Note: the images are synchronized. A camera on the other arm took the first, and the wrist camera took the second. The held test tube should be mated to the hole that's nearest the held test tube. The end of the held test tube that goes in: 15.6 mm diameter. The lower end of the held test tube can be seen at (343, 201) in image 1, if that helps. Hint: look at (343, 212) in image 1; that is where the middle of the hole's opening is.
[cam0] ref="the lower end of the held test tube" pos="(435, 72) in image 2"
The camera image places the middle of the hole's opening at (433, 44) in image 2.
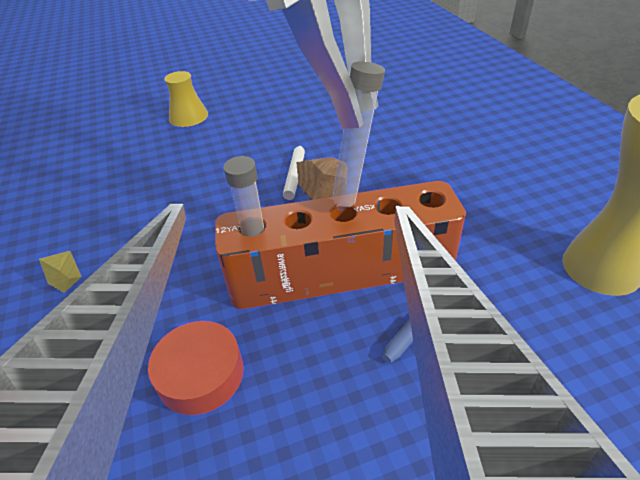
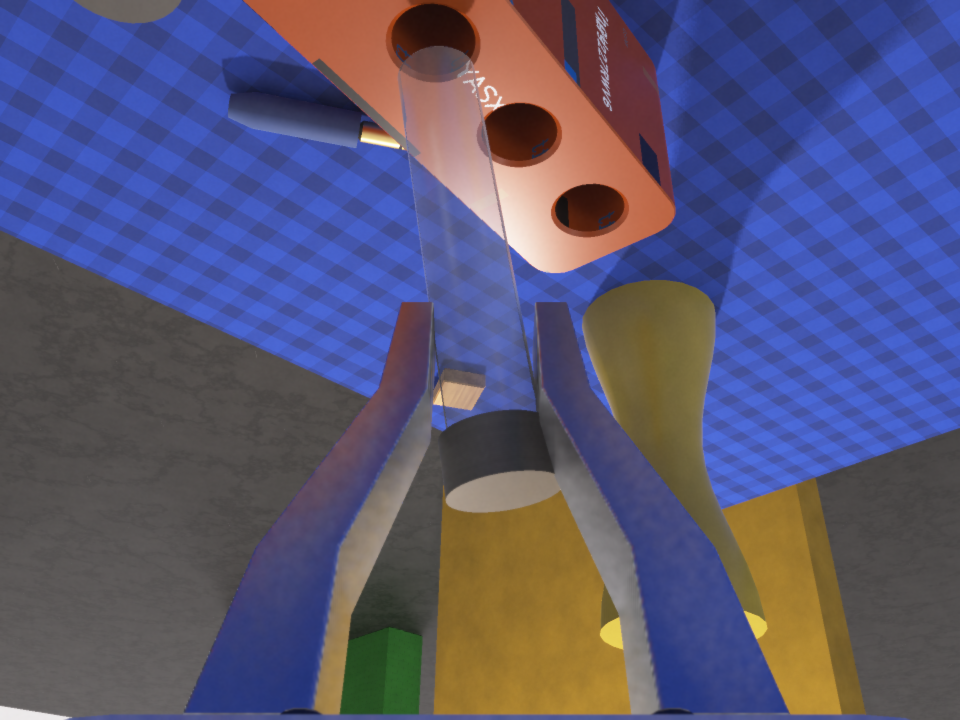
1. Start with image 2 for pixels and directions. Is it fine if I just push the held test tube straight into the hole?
Not yet. Tilt the held test tube's rear end 10° left and 6° toward the camera, pivoting on its leading end. Move the held test tube 0.9 mm left. Then slide it straight in.
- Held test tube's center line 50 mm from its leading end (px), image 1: (356, 132)
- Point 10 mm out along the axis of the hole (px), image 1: (343, 200)
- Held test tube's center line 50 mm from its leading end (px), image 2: (470, 282)
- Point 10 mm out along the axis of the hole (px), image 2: (431, 75)
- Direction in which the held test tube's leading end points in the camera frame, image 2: [-0.14, -0.88, 0.45]
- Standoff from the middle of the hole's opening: 9.1 mm
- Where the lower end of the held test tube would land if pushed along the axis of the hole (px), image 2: (437, 44)
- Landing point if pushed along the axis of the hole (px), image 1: (343, 211)

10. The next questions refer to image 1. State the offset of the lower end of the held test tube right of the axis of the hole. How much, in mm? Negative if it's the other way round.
0.4

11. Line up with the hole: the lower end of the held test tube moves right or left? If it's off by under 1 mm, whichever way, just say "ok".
ok

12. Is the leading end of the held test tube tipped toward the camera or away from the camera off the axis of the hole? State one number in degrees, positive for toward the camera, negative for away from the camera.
5

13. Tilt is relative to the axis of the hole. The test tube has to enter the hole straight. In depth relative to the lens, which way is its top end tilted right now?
Away from the lens
